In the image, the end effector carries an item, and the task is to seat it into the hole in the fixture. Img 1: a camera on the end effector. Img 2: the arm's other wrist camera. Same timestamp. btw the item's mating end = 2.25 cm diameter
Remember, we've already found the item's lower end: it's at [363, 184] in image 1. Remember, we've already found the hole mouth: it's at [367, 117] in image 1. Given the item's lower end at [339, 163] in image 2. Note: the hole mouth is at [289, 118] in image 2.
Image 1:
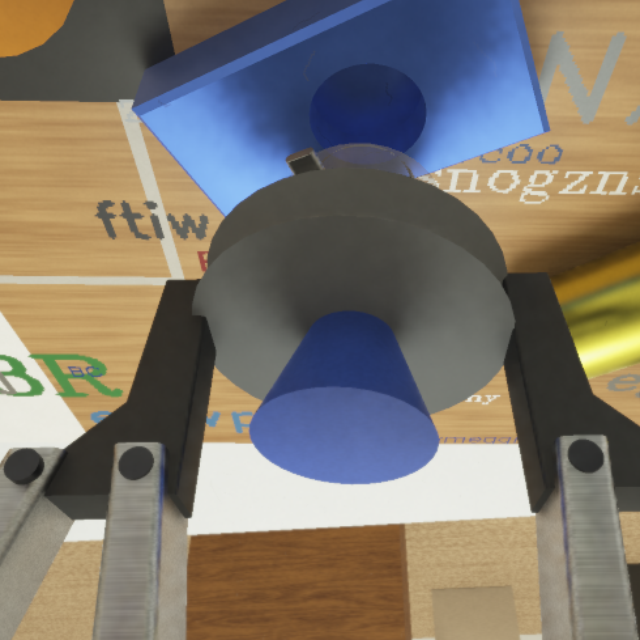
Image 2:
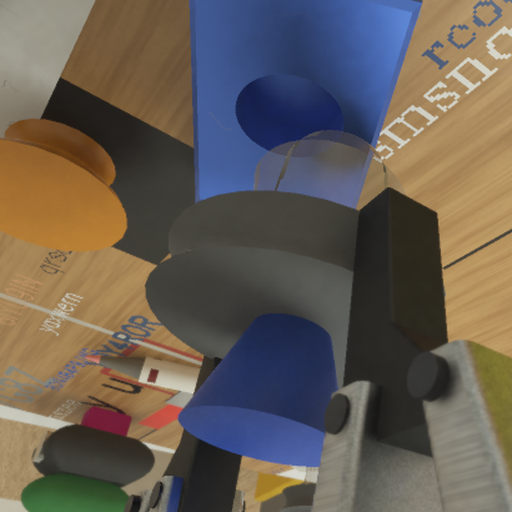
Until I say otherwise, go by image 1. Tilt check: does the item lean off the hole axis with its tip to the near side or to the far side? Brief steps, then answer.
Tip at [363, 184]
50 mm back along its center line: [348, 381]
If it were straight, that would be at [370, 394]
The difference has a component of 12.6 px to the near side
At about 3.22 px/mm, that's 12.6 / 3.22 = 3.9 mm
Its tail end leans asin(3.9 / 50) = 4° that way, so its tip points to the far side
Answer: far side
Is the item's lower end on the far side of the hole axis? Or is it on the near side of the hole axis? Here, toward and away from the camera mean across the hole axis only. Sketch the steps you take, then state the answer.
Image 1: tip at [363, 184], hole at [367, 117]
Image 2: tip at [339, 163], hole at [289, 118]
Let g be the gap along the axis, d the offset away from image 1's camera, and s the offset to the right in image 1
s ≈ -1.3 mm
In image 1 it looks 13.3 mm out along the axis: 0.58 g + 0.82 d + 0.01 s = 13.3
In image 2 it looks 12.4 mm across the axis (right is positive): 0.94 d + 0.33 s = 12.4
Solving: g = 3.7 mm, d = 13.6 mm
Answer: far side
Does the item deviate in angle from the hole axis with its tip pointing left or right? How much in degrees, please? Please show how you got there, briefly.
Tip at [363, 184]
50 mm back along its center line: [348, 381]
If it were straight, that would be at [370, 394]
The difference has a component of 21.2 px left
At about 6.34 px/mm, that's 21.2 / 6.34 = 3.3 mm
Its tail end leans asin(3.3 / 50) = 4° that way, so its tip points right
Answer: right, 4°
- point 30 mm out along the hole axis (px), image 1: [372, 227]
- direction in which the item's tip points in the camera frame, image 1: [0.06, -0.75, 0.66]
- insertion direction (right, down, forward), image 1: [-0.01, -0.79, 0.61]
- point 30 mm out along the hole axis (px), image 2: [265, 231]
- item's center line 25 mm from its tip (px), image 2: [313, 256]
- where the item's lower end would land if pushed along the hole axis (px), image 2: [341, 151]
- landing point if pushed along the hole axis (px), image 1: [363, 172]
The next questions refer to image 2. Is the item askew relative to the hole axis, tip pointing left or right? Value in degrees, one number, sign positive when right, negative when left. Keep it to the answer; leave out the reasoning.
6
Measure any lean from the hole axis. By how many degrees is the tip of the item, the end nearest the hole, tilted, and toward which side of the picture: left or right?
6° to the right
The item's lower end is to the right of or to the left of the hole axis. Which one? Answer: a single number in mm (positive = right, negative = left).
12.0
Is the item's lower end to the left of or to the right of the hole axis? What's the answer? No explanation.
right
